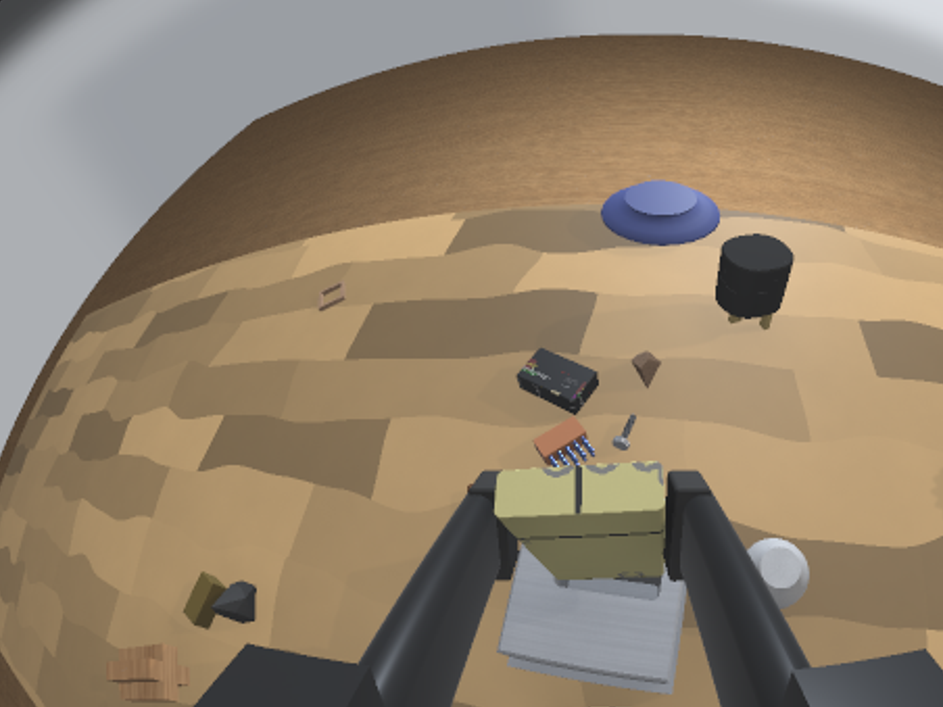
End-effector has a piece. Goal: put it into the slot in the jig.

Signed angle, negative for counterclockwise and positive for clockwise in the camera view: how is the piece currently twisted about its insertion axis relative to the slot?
-10°
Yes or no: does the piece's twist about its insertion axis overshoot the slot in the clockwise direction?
No
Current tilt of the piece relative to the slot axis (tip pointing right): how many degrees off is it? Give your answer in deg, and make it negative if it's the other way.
3
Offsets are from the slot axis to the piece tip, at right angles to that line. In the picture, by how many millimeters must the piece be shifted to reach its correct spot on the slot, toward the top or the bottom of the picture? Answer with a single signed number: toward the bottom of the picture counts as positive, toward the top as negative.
+1.8 mm
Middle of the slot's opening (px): x=607, y=576
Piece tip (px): x=608, y=562
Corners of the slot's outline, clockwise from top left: x=559, y=551, x=663, y=566, x=658, y=601, x=552, y=585
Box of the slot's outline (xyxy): [552, 551, 663, 601]
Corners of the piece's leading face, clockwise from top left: x=555, y=548, x=663, y=543, x=664, y=576, x=554, y=580
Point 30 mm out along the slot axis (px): x=602, y=553
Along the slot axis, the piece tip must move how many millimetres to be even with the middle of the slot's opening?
Unclear from nearly end-on: roughly 6 to 25 mm. A look from the side would settle it.
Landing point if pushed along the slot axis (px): x=610, y=571
